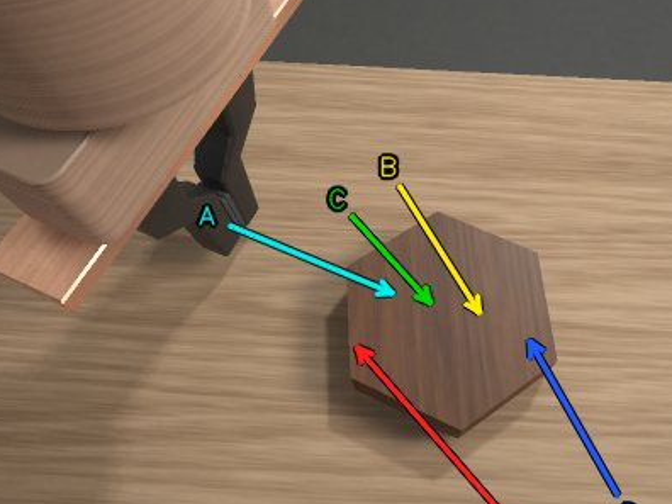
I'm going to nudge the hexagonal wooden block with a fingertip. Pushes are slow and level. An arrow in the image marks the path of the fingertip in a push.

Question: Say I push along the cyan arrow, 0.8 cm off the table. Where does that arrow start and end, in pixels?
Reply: From [230, 225] to [392, 293]

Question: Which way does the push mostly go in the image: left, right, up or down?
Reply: right

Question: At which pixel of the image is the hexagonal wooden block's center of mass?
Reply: [447, 320]

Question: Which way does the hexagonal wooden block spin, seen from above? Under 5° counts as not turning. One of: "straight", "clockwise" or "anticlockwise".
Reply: straight
